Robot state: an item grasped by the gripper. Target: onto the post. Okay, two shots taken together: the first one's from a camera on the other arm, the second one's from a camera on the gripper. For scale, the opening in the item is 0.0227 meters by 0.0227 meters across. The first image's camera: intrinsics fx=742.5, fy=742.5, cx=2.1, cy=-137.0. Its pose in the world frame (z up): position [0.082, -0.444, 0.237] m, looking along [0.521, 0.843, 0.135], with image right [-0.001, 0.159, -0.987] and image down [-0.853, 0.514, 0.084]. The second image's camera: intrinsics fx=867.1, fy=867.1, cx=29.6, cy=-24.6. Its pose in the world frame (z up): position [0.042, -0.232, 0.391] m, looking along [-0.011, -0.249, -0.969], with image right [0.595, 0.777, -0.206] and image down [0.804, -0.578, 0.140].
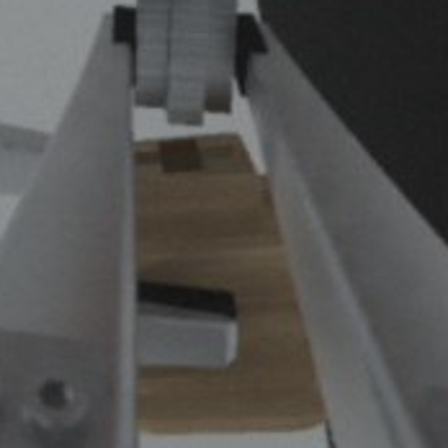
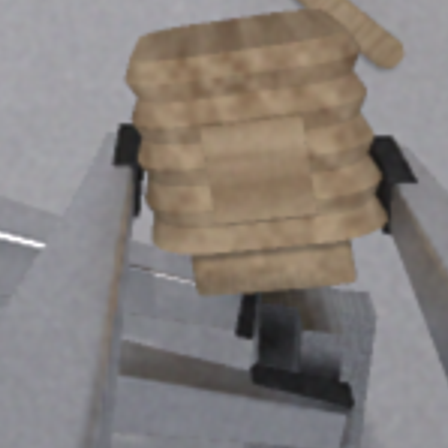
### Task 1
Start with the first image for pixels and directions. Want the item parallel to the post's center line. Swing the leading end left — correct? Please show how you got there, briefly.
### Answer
Leading end at (180, 155)
30 mm back along its center line: (202, 299)
If it were straight, that would be at (174, 280)
The difference has a component of 28.4 px right
At about 4.8 px/mm, that's 28.4 / 4.8 = 5.9 mm
Its rear end leans asin(5.9 / 30) = 11° that way, so its leading end points left
Final answer: No
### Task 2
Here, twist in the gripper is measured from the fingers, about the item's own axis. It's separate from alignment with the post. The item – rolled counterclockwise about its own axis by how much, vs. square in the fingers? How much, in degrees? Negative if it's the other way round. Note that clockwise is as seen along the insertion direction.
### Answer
-1
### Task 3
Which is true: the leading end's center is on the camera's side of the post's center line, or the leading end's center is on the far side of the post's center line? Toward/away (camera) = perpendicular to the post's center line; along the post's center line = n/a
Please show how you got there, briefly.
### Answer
The first image: leading end at (180, 155), post at (181, 102)
The second image: leading end at (269, 259), post at (315, 297)
Let g be the gap along the axis, d the offset away from the first image's camera, and s the offset to the right in the first image
s ≈ 0.4 mm
In the first image it looks 10.8 mm out along the axis: 0.9 g - 0.43 d = 10.8
In the second image it looks -9.1 mm across the axis (right is positive): 0.96 d - 0.29 s = -9.1
Solving: g = 7.5 mm, d = -9.4 mm
Final answer: Camera's side
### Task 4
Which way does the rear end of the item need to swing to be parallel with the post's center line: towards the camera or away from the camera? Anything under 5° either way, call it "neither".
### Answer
Away
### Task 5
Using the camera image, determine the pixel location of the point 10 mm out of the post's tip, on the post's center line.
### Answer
(179, 143)
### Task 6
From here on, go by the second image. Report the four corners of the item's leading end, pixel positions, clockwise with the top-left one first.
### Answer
(196, 240), (333, 226), (359, 283), (196, 298)
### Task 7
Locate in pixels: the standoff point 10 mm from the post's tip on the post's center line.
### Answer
(320, 252)
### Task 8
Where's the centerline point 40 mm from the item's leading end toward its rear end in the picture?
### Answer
(236, 57)
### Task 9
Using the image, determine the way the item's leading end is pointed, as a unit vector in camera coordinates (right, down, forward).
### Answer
[0.17, 0.98, 0.04]
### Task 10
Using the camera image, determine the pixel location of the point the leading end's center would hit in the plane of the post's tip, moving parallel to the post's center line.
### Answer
(266, 293)
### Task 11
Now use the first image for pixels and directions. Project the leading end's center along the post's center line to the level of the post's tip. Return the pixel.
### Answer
(182, 122)
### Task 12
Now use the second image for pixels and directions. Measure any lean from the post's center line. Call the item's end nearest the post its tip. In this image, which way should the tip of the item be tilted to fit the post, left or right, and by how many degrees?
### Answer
Left, 14 degrees
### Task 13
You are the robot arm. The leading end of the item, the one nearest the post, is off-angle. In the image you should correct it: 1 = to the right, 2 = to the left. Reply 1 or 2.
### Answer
2
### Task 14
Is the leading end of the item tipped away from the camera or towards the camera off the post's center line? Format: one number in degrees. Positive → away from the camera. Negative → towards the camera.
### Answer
-8
